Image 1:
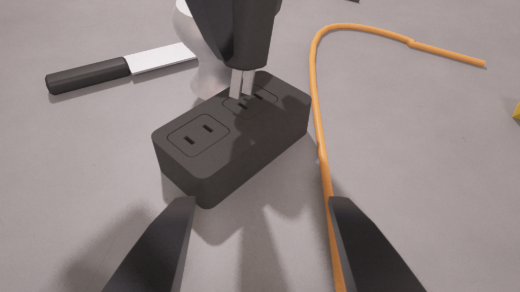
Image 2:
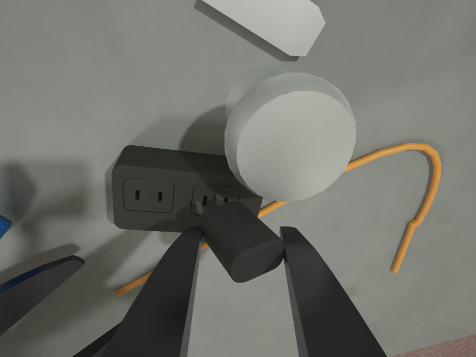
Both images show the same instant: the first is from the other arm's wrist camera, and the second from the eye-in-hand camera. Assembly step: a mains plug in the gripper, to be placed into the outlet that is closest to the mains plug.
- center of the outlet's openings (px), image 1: [250, 101]
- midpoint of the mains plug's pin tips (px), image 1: [240, 96]
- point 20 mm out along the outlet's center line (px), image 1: [250, 72]
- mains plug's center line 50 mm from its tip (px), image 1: [253, 4]
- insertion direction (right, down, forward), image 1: [-0.01, 0.70, 0.72]
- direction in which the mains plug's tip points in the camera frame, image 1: [-0.16, 0.90, 0.42]
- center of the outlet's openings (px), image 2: [215, 201]
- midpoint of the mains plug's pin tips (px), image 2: [207, 202]
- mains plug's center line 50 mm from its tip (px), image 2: [251, 252]
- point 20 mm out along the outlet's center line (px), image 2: [217, 222]
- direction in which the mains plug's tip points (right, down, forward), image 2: [-0.48, -0.40, 0.78]
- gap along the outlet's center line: 5.1 mm
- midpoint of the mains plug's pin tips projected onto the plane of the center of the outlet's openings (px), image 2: [206, 197]
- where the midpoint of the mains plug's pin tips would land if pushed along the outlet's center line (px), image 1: [240, 103]

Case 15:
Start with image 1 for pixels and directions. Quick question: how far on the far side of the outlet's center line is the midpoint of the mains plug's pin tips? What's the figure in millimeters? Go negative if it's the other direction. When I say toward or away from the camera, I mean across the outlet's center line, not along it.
-2.0

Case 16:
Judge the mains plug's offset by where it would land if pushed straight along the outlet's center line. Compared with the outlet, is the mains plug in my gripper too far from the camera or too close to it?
It's too close to the camera.

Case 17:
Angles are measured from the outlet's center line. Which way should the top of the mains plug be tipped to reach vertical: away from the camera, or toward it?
toward

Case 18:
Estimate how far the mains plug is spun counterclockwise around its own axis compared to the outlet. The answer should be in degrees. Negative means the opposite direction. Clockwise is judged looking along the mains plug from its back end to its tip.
+11

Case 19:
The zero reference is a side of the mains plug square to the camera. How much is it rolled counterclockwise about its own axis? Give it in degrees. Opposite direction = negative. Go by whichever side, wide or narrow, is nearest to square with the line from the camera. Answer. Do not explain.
-31

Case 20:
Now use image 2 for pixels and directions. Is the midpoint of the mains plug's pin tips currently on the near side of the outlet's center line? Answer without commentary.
yes

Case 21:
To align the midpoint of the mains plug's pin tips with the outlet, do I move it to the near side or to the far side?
far side
